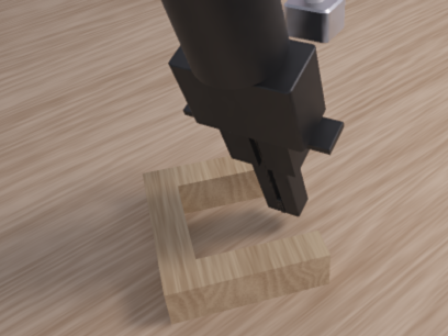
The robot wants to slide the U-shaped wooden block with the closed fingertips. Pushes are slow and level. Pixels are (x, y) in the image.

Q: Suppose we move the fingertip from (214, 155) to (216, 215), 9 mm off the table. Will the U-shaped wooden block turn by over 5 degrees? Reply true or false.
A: false
